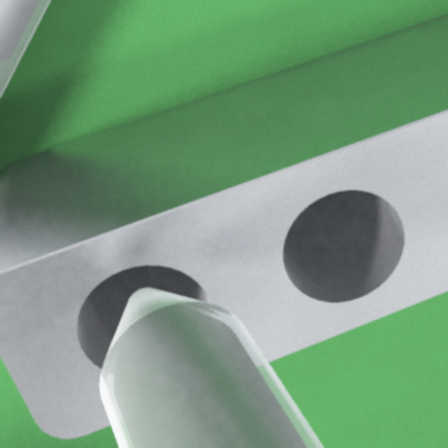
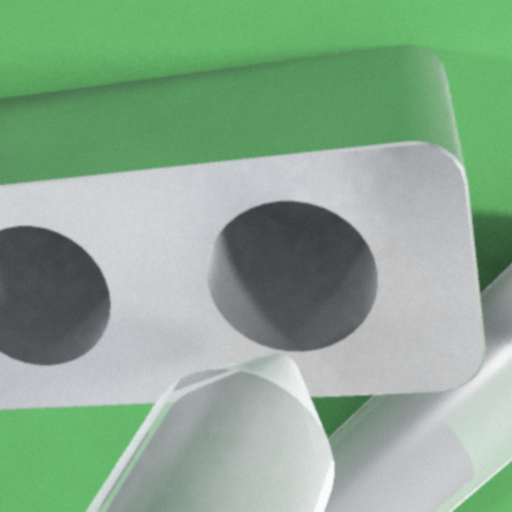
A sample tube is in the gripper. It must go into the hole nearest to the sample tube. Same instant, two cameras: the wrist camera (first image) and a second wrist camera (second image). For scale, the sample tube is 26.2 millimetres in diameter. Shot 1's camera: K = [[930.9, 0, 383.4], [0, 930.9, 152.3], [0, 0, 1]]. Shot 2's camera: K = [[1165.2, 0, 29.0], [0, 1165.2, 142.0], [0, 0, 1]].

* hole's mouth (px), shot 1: x=145, y=323
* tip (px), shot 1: x=145, y=303
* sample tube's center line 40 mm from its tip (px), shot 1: x=207, y=427
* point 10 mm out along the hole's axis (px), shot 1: x=150, y=350
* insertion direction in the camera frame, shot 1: [-0.30, -0.37, 0.88]
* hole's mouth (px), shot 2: x=290, y=278
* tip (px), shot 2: x=278, y=372
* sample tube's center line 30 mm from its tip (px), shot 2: x=225, y=479
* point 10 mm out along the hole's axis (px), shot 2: x=286, y=307
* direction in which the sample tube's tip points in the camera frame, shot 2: [0.42, -0.31, 0.85]
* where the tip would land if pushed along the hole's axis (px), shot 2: x=282, y=338
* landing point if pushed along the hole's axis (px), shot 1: x=141, y=275
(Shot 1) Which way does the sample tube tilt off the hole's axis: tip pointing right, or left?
left
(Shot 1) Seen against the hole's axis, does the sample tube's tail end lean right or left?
right
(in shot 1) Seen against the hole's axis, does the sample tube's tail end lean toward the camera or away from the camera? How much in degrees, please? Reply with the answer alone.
away, 1°
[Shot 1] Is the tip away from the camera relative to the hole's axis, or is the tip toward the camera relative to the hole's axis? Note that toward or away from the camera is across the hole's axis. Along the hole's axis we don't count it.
toward
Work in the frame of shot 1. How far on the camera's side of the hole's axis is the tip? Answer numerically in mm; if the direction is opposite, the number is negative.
11
